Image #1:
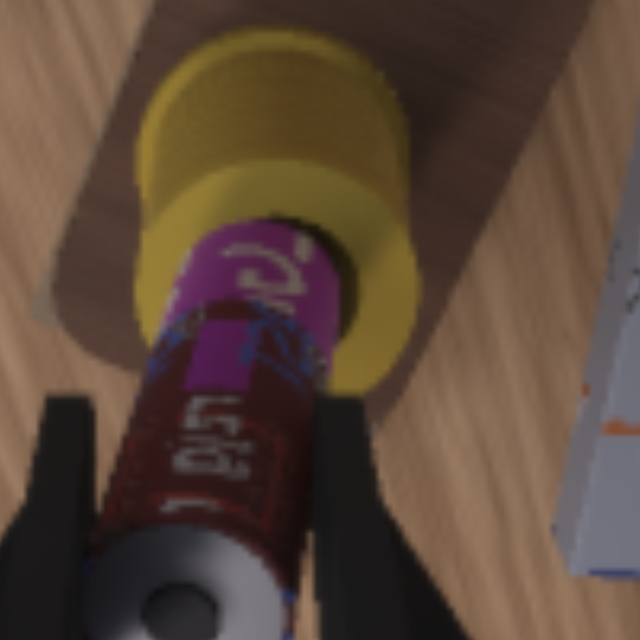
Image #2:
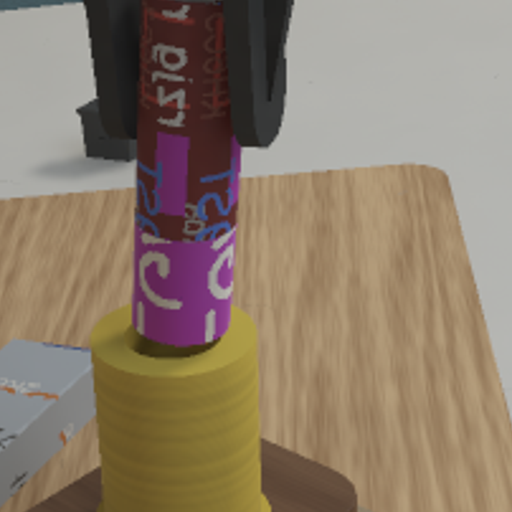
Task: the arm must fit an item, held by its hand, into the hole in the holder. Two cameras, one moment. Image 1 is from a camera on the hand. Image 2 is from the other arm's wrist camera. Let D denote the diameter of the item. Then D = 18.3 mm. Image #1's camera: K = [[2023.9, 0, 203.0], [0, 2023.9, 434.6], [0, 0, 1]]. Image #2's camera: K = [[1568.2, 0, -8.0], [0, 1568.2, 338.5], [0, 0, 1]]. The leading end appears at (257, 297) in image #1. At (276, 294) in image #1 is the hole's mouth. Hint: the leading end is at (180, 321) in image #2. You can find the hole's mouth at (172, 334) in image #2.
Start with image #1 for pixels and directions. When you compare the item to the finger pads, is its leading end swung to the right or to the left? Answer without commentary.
right

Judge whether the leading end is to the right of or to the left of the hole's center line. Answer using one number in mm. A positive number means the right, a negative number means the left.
-2.1

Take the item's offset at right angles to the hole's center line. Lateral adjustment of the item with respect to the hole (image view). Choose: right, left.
Right

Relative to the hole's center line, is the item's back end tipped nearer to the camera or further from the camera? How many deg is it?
0°

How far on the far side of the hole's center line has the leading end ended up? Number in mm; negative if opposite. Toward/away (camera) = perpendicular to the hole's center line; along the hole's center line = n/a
-1.2

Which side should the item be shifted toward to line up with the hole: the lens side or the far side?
the far side
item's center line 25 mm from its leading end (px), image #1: (233, 397)
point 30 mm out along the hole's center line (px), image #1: (279, 415)
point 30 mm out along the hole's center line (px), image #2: (165, 189)
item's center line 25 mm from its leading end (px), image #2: (186, 201)
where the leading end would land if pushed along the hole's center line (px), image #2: (181, 338)
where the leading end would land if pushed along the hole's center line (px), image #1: (257, 284)

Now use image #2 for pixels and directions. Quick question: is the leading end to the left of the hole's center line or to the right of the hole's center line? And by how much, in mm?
1.6 mm right

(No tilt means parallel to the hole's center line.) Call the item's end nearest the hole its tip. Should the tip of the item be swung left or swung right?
It should be swung right.
